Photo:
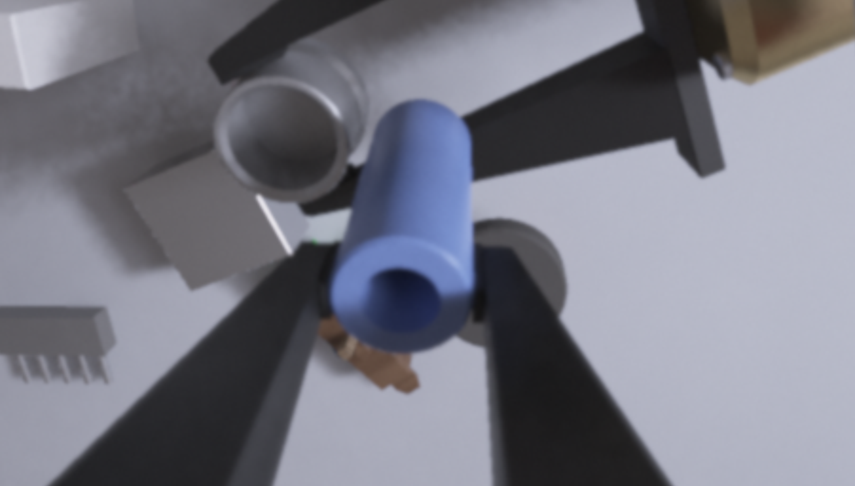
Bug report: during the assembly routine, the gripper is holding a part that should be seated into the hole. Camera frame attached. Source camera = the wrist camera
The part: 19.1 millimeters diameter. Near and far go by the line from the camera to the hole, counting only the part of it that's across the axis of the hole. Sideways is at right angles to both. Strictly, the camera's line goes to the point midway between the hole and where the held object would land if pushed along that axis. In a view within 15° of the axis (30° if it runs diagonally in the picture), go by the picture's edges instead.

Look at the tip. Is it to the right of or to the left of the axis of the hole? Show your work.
Tip at [421, 146], hole at [281, 144]
Gap along the axis ≈ 0.6 mm
Pushed straight in, it lands at [421, 145]
Its miss has a component of 133.4 px right
Scale that way ≈ 5.23 px/mm
Offset = 133.4 / 5.23 = 25.5 mm
Answer: Right
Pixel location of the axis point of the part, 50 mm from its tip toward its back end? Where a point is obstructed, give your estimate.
[401, 293]
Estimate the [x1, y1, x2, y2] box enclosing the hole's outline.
[225, 90, 336, 193]
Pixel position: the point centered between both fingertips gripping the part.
[408, 257]
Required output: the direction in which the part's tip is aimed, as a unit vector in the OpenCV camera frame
[0.00, -0.54, 0.84]
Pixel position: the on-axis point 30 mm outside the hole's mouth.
[241, 219]
